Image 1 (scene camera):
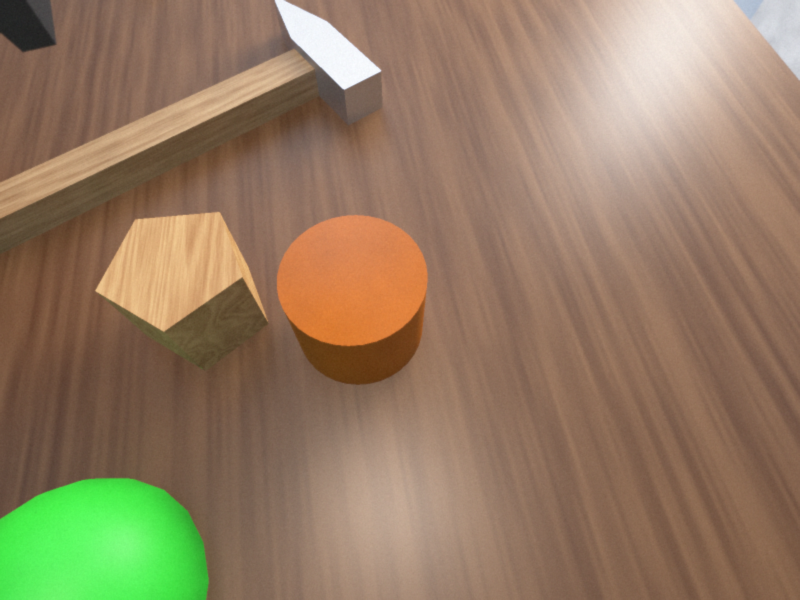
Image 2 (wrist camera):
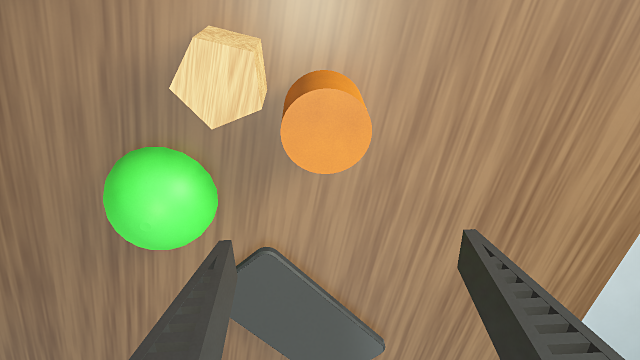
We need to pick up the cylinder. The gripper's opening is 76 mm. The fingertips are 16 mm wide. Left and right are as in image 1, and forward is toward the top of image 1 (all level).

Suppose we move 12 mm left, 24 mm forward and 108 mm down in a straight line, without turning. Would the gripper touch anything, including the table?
Yes
